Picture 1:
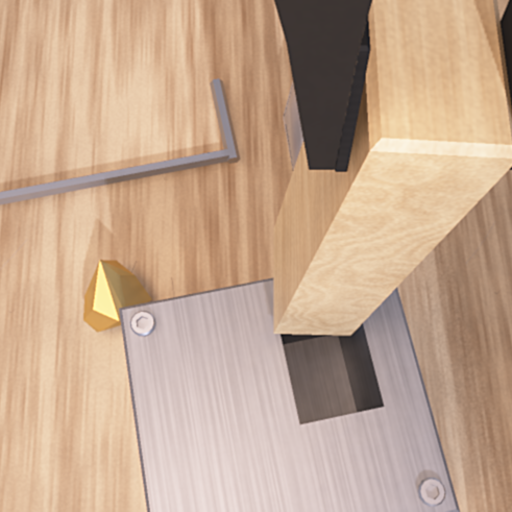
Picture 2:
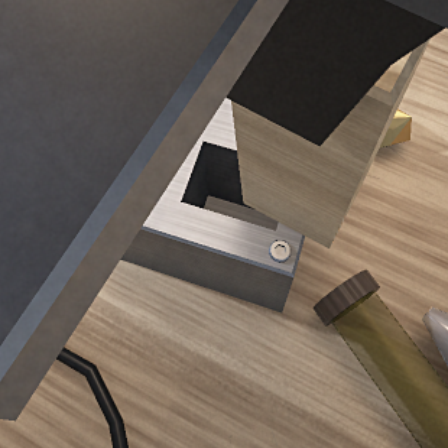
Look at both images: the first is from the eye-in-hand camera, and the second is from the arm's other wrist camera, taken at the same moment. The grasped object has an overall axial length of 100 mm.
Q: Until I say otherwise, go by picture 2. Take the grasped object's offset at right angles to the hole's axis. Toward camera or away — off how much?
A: 2.4 mm toward the camera.
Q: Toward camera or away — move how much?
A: 2.4 mm away from the camera.
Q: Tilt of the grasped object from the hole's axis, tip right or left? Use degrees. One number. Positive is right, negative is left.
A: 2
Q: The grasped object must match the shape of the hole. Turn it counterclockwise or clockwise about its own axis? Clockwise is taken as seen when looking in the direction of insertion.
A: counterclockwise
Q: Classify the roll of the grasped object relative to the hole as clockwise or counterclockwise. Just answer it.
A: clockwise
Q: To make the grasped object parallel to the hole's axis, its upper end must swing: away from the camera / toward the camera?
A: away
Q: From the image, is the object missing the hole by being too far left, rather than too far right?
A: No
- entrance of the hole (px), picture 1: (328, 356)
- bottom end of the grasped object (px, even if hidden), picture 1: (310, 282)
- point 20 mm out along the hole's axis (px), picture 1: (336, 338)
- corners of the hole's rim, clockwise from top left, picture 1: (274, 308), (354, 292), (384, 406), (299, 424)
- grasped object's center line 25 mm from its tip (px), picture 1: (329, 249)
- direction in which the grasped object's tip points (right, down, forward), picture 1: [-0.11, 0.37, 0.92]
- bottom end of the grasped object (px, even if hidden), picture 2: (300, 198)
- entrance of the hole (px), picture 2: (238, 184)
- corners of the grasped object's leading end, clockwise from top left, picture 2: (276, 155), (352, 193), (326, 243), (249, 202)
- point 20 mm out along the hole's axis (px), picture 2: (238, 156)
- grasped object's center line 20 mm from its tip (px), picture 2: (304, 177)
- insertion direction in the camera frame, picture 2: [0.06, 0.45, 0.89]
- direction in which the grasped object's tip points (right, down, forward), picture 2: [0.11, 0.36, 0.93]
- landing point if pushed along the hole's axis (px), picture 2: (299, 201)
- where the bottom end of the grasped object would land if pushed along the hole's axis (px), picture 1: (309, 285)
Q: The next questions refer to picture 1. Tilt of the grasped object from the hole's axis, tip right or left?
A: left
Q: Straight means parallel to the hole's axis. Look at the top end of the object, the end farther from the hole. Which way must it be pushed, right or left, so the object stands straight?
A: Left
